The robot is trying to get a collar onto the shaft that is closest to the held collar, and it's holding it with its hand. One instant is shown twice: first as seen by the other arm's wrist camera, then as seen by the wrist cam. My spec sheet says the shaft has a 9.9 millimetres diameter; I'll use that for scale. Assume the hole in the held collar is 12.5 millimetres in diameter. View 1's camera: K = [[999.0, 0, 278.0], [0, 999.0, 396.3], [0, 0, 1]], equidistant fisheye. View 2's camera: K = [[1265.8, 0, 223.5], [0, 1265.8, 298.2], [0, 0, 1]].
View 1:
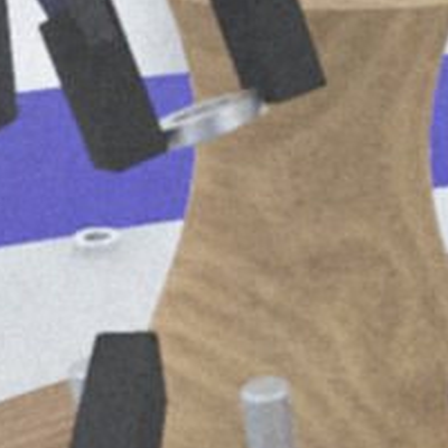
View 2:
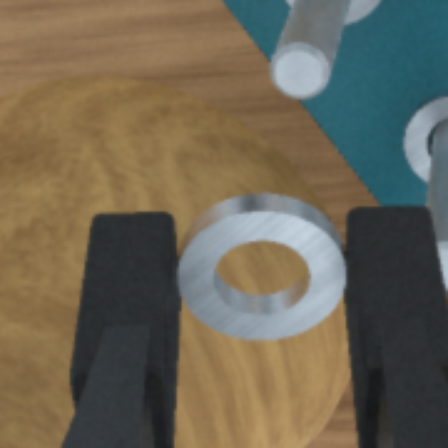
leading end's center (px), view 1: [210, 129]
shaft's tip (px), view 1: [264, 385]
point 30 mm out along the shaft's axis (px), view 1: [244, 243]
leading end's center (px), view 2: [261, 258]
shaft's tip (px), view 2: [298, 73]
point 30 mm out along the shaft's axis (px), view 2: [270, 158]
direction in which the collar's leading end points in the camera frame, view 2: [0.01, -0.66, 0.75]
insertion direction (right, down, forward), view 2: [0.18, -0.55, 0.82]
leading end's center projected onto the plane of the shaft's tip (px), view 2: [311, 92]
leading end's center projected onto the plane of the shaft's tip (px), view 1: [247, 383]

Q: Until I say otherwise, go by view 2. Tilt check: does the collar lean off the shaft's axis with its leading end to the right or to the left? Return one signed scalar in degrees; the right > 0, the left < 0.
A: -12

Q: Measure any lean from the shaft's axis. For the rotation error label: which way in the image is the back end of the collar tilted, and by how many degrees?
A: Right, 12°

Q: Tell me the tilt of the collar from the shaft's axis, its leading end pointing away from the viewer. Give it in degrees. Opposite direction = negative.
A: -4

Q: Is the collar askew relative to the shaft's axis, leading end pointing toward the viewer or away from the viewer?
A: toward

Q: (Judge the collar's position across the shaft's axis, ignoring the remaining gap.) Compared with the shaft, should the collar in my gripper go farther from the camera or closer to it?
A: It should go closer to the camera.

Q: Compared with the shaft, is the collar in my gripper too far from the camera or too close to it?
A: It's too far from the camera.

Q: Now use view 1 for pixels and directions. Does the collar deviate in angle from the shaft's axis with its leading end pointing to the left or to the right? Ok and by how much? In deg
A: 12° right

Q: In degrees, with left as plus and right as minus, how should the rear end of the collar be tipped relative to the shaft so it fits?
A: -12°
